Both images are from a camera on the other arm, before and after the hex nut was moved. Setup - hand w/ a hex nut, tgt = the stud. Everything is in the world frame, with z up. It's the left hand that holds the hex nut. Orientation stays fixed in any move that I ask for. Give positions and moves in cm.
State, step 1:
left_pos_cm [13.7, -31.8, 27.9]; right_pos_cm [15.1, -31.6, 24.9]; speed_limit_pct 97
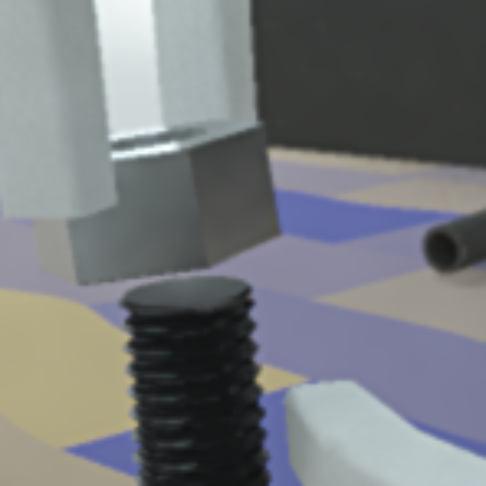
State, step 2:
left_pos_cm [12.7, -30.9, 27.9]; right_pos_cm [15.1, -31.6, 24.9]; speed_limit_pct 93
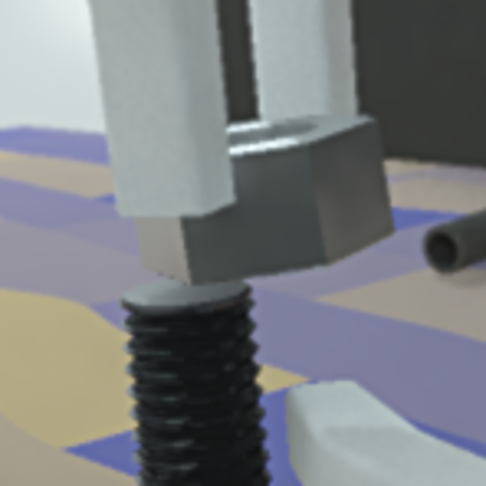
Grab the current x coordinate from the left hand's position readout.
12.7 cm
